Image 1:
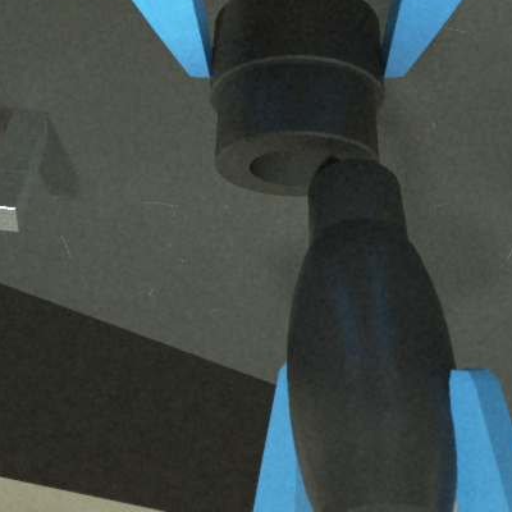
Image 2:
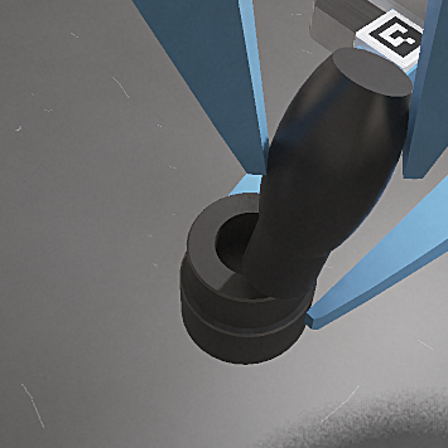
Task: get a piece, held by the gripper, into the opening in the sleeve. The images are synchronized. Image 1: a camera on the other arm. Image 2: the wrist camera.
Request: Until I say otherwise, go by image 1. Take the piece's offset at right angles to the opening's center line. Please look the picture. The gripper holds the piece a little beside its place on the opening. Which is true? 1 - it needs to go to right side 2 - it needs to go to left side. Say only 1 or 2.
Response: 2

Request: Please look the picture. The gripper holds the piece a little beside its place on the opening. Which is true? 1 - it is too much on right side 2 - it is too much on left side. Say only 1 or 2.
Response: 1

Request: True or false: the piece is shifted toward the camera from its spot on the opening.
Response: False

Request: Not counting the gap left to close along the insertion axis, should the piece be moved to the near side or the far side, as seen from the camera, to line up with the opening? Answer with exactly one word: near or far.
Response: near

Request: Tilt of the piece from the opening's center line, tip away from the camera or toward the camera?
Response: Away

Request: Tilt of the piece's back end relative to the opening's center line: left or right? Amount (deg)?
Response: 1.3 deg right

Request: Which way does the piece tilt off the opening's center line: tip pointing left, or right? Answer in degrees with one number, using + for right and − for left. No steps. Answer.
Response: -1.3
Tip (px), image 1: (353, 189)
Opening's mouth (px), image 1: (296, 168)
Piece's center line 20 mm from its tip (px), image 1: (365, 315)
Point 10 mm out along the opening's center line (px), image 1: (296, 237)
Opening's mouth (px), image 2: (252, 243)
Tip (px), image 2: (277, 271)
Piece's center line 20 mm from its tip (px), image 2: (317, 187)
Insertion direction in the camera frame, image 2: [-0.15, 0.64, 0.75]
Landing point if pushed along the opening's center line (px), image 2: (276, 278)
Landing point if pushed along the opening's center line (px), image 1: (353, 174)
